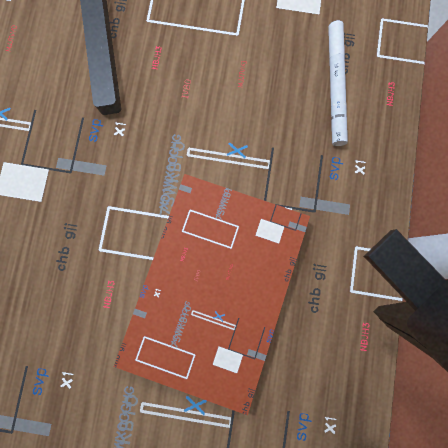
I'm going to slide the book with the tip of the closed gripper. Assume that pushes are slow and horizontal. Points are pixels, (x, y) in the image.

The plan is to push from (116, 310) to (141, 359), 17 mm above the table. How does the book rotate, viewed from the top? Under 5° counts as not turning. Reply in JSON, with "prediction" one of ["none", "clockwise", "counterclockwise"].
{"prediction": "counterclockwise"}
